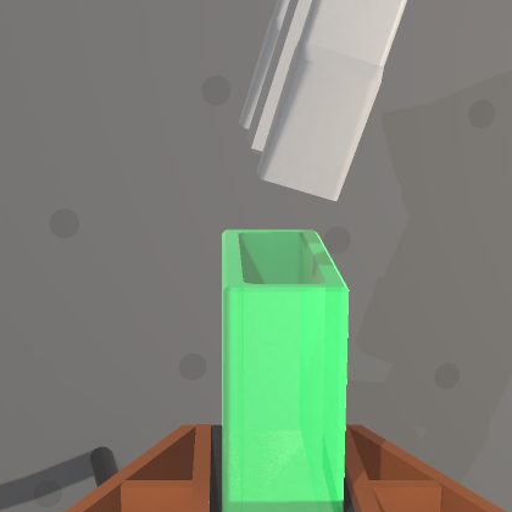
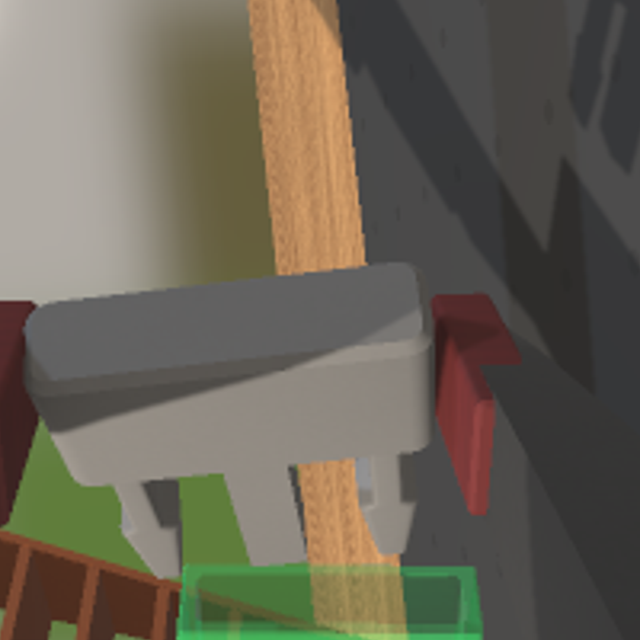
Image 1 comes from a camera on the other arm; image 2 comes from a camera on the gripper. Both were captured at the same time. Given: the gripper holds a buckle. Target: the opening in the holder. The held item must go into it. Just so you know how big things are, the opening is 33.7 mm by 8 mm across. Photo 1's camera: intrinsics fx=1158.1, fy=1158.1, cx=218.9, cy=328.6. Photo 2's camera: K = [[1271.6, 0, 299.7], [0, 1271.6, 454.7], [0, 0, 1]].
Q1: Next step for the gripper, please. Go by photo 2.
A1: Swing the buckle's back end 5.6 degrees right and 17.3 degrees to the far side, pivoting on its leading end. Roll it 3.5 degrees clockwise, as seen from its back end. Move the buckle 6.3 mm right. Then push it straight in.
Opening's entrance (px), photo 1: (276, 254)
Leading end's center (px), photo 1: (282, 157)
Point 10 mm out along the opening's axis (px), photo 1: (277, 162)
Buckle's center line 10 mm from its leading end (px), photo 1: (314, 61)
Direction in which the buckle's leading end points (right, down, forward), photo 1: [-0.30, 0.90, 0.31]
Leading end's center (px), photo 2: (278, 537)
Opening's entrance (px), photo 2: (330, 598)
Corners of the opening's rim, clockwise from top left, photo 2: (198, 573), (461, 575), (467, 623), (193, 621)
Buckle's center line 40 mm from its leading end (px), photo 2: (229, 345)
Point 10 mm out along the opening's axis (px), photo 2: (331, 543)
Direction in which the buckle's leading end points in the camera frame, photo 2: [0.10, 0.50, 0.86]
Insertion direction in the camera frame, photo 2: [0.00, 0.74, 0.68]
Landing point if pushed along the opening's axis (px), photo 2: (279, 598)
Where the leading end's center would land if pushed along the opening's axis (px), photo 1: (281, 264)

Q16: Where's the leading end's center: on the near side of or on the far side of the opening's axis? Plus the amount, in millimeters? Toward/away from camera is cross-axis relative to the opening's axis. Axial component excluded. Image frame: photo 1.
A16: Near side, 6.3 mm

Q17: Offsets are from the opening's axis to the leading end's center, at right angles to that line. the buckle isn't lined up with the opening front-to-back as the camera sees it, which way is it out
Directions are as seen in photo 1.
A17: forward, toward the camera
